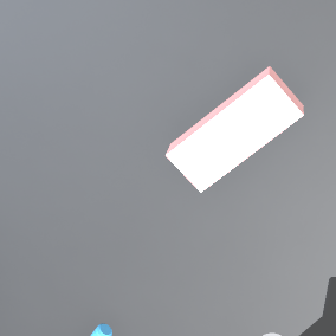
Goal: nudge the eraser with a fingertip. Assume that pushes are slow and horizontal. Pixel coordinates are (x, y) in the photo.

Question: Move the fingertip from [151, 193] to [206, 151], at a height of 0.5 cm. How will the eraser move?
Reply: It slides along with almost no turn.
